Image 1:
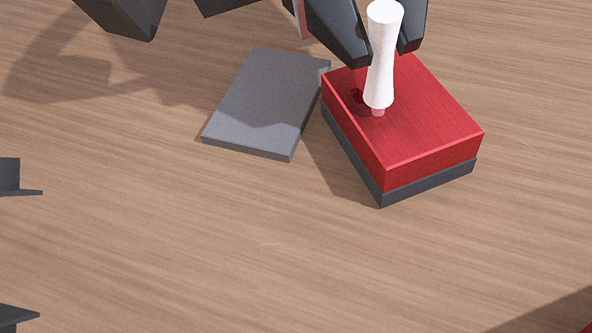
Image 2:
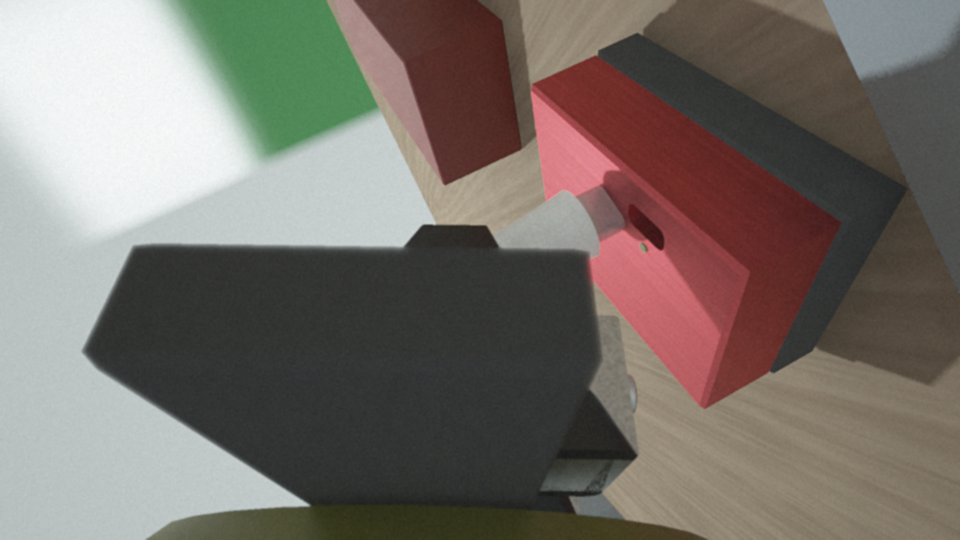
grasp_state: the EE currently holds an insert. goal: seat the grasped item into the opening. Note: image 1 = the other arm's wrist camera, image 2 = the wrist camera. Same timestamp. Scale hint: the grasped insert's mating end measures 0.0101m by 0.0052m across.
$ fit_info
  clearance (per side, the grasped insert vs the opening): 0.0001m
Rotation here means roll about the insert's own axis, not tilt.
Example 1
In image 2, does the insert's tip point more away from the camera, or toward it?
Away
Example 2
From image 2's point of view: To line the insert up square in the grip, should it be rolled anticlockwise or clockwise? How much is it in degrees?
Anticlockwise, 13°
